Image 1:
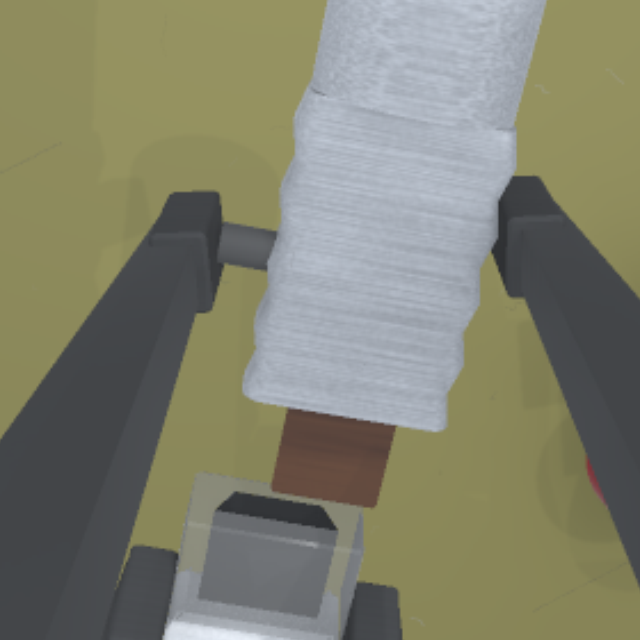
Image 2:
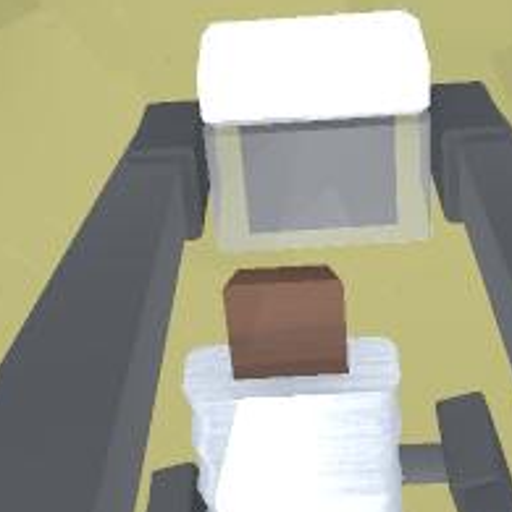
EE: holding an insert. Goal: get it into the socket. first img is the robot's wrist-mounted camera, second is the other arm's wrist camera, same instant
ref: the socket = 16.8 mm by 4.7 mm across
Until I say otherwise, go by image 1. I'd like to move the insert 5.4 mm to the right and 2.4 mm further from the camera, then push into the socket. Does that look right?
No. That move goes the wrong way. Move the insert 5.4 mm to the left and 2.4 mm further from the camera. Then push it straight in.
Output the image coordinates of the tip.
(322,493)
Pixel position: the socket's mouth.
(277,509)
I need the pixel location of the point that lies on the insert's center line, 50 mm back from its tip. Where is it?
(405,134)
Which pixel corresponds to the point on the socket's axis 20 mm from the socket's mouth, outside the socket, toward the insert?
(305,381)
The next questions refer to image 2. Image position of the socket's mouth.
(322,216)
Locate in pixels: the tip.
(282,274)
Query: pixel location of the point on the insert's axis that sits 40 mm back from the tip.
(304,509)
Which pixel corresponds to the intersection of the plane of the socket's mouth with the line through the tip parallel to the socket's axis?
(278,235)
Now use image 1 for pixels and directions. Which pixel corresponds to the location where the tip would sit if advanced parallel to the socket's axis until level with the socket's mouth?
(314,529)
